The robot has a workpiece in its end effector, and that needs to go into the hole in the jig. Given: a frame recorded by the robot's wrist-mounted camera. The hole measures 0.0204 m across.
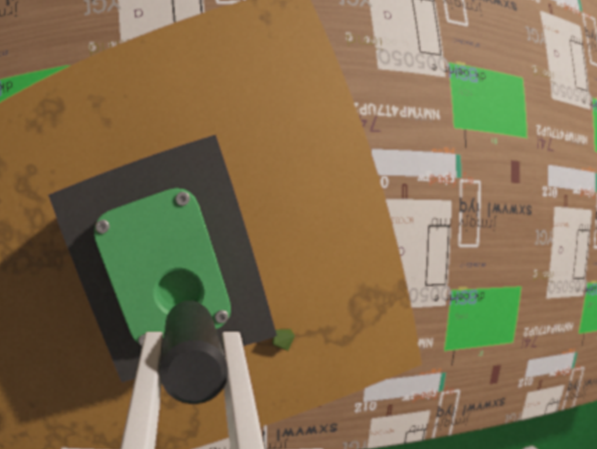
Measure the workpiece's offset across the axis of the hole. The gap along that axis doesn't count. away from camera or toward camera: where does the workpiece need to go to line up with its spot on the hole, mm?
toward camera, 2 mm

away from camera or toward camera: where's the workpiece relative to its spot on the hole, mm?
away from camera, 2 mm

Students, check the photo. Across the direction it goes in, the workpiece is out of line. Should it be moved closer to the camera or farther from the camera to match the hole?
Closer

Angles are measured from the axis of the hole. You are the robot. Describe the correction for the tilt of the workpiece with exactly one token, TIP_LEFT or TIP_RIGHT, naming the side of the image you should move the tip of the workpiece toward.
TIP_RIGHT

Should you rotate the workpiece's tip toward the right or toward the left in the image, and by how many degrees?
Toward the right, 2°

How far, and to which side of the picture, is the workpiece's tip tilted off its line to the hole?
2° to the left

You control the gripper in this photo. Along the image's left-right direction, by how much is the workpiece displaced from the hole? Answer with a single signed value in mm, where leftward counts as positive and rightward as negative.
-5 mm

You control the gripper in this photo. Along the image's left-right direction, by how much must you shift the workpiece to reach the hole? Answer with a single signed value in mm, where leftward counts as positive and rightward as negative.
+5 mm

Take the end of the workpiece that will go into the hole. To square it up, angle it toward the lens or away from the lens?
Toward the lens
